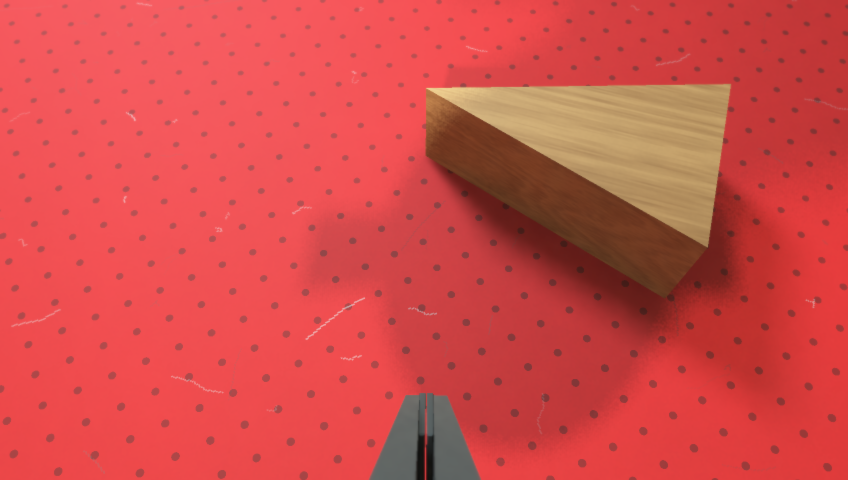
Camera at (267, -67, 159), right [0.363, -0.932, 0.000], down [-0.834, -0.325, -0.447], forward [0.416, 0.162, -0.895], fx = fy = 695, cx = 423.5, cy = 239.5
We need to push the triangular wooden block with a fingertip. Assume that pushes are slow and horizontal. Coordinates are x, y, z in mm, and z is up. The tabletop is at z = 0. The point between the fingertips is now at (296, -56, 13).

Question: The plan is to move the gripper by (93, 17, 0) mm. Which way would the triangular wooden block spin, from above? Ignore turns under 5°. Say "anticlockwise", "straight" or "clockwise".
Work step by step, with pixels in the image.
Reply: The push goes from (426, 418) to (491, 68).
In the image, it goes mostly up.
The center of mass is at (603, 169).
The push's line passes left of the center of mass.
Pushing up, left of the center of mass, turns it clockwise.
Answer: clockwise
